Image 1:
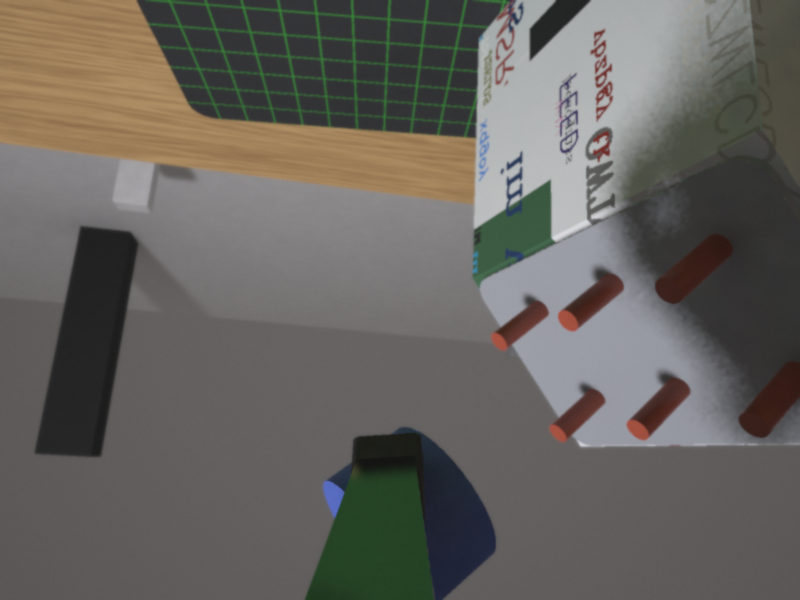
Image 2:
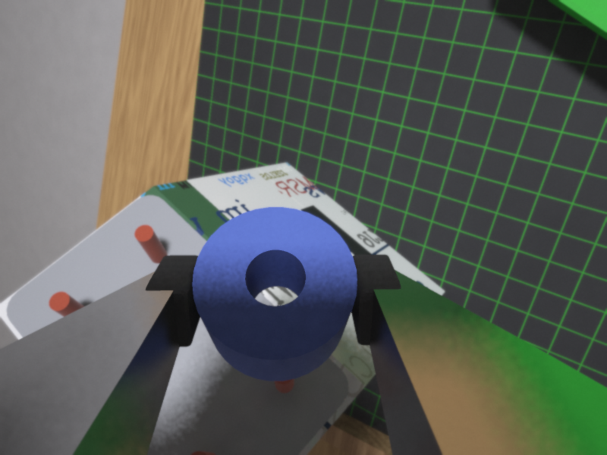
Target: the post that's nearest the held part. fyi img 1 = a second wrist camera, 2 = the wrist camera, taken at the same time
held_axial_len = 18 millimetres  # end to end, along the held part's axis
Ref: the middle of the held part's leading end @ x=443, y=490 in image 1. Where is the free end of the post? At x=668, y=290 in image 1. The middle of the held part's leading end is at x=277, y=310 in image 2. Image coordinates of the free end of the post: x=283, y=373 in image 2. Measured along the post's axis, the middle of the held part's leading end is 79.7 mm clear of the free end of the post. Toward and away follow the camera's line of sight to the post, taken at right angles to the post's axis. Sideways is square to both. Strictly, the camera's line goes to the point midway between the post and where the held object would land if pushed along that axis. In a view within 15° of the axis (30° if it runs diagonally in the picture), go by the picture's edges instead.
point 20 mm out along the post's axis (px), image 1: x=622, y=331
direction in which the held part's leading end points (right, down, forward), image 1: [0.77, -0.47, 0.43]
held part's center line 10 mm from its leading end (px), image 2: x=276, y=293
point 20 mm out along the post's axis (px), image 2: x=282, y=362
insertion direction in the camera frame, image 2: [-0.02, 0.45, 0.89]
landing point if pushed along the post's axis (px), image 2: x=284, y=373
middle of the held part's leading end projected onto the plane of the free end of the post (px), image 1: x=669, y=290

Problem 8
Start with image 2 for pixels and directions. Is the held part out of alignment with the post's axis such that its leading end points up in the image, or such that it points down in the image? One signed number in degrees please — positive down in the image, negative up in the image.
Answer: 2.3

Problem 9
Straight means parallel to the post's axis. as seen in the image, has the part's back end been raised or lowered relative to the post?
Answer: it's been raised.

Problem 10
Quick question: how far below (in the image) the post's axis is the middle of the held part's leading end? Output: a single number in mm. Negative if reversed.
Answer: 0.2
